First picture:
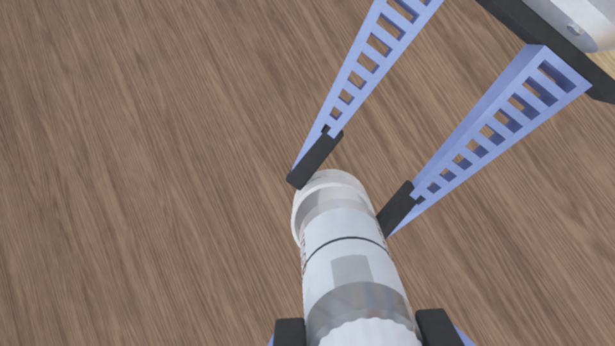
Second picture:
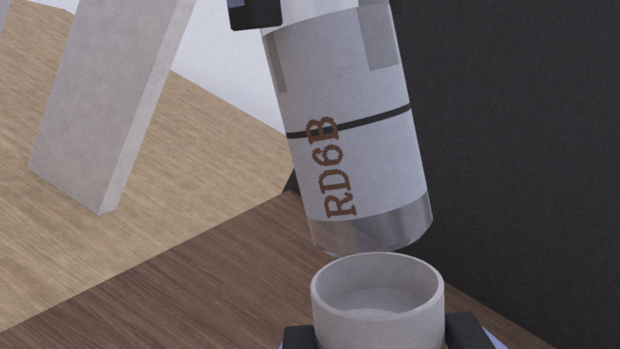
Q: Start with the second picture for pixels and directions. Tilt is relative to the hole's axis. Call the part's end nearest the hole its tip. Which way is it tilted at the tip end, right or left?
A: right

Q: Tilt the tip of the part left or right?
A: Left

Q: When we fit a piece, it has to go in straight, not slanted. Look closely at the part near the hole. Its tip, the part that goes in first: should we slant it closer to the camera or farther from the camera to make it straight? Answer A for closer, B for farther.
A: B

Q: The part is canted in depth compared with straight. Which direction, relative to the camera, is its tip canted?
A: Toward the camera

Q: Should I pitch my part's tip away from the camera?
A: Yes.

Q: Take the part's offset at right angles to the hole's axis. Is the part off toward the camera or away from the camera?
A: toward the camera

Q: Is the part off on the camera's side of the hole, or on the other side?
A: the camera's side
